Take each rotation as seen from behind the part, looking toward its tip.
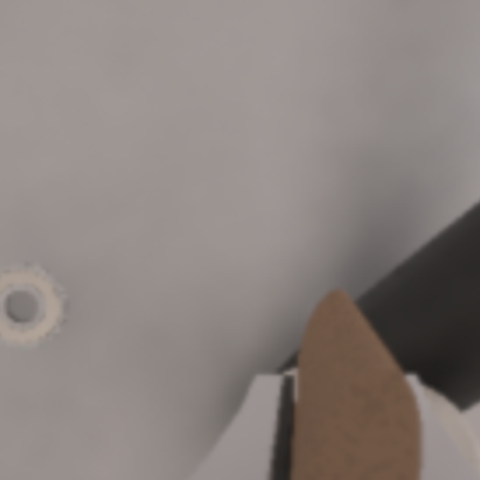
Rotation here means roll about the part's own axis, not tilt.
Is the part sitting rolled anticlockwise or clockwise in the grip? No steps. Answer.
clockwise

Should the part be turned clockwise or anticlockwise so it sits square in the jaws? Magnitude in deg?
anticlockwise, 14 degrees

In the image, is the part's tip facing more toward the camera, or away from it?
away
